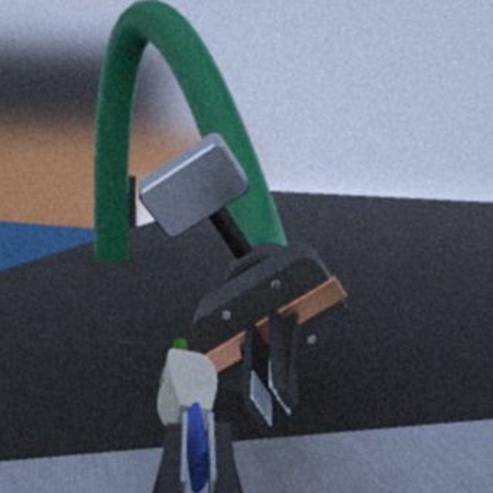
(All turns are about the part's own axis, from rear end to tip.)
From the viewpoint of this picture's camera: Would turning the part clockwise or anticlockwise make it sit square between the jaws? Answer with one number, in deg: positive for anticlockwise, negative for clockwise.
+12
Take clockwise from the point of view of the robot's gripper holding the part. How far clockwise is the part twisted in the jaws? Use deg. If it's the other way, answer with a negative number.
+12
